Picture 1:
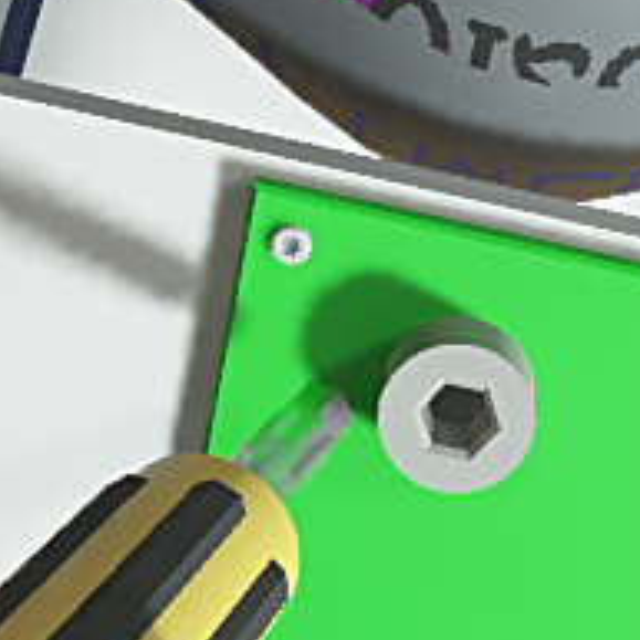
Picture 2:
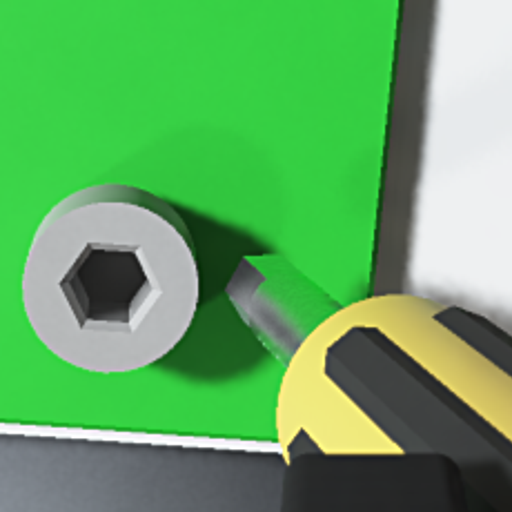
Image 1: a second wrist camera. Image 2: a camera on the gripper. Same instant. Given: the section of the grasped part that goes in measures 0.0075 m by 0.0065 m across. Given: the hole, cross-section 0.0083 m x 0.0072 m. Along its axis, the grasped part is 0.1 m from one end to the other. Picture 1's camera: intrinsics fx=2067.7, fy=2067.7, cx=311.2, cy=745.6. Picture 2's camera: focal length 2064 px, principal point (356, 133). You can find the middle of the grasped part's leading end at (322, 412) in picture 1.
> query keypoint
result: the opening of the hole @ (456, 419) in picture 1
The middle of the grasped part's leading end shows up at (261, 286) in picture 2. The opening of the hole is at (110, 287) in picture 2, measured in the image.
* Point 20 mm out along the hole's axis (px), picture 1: (453, 488)
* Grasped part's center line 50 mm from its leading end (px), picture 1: (174, 581)
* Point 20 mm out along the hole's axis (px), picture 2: (105, 338)
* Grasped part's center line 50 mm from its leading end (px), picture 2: (422, 439)
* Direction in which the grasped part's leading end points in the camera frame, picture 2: [-0.29, -0.16, 0.94]
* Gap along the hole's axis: 1.9 mm
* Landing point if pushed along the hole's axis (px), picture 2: (260, 282)
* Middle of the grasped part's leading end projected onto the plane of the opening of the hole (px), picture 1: (323, 406)

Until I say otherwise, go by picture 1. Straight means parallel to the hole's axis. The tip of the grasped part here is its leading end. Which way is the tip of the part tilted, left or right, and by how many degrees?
Right, 11.4 degrees

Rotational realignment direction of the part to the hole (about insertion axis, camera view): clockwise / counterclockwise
clockwise

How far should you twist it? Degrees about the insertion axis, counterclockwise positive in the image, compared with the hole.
-5.6

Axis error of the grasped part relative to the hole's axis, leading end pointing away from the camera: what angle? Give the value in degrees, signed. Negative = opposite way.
0.8

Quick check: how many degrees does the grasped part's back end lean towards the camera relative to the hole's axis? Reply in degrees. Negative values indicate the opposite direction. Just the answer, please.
0.8

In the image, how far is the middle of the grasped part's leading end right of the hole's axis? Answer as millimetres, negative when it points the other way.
-14.8

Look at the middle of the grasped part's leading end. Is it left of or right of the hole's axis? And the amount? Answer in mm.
Left, 14.8 mm

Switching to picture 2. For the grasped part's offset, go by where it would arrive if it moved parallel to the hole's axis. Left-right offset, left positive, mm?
-14.8 mm

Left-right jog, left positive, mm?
14.8 mm
